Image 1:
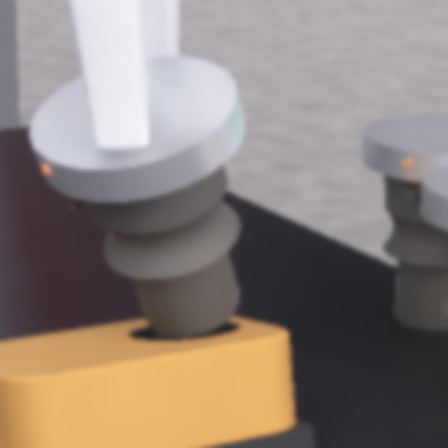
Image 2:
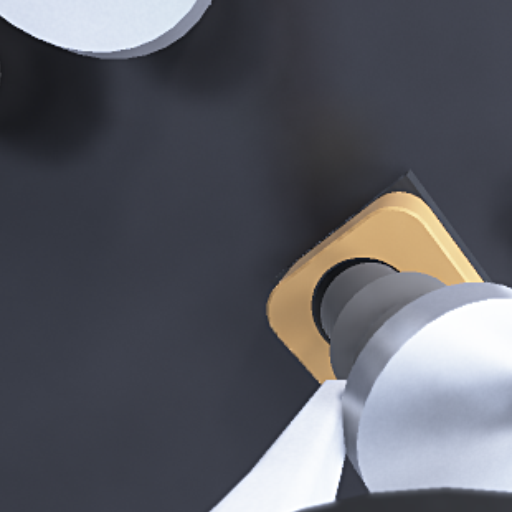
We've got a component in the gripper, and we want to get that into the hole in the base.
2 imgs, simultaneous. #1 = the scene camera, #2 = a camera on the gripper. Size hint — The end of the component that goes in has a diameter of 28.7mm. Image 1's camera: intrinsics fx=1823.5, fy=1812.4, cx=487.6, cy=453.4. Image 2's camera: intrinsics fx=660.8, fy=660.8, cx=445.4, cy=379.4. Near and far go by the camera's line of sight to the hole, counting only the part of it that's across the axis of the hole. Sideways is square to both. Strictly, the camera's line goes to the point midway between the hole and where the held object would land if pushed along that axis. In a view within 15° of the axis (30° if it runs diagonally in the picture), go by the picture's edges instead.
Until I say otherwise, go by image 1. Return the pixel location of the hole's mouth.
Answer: (184, 330)
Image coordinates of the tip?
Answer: (193, 308)
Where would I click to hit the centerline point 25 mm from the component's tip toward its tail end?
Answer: (172, 240)
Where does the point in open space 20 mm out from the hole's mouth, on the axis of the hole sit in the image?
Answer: (178, 264)
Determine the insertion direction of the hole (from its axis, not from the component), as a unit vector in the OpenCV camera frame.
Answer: [0.05, 0.97, 0.25]
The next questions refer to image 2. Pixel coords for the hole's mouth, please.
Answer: (365, 310)
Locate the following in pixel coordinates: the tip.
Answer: (364, 306)
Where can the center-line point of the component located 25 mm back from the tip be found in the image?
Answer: (397, 339)
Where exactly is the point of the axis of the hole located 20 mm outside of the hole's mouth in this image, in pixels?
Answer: (357, 332)
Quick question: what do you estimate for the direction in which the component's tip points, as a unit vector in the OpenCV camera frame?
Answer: [-0.46, -0.45, 0.77]
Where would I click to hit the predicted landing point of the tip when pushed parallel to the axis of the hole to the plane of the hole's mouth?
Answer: (366, 299)
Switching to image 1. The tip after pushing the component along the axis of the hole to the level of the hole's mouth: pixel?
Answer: (195, 330)
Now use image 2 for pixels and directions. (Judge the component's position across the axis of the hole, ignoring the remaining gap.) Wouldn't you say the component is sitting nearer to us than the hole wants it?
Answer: Yes
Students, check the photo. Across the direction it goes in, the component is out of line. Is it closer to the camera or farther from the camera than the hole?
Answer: Closer
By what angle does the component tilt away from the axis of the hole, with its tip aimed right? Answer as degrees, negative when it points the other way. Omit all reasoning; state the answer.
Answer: -28
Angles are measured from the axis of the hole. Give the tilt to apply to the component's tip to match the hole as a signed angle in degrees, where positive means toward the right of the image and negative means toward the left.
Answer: +28°
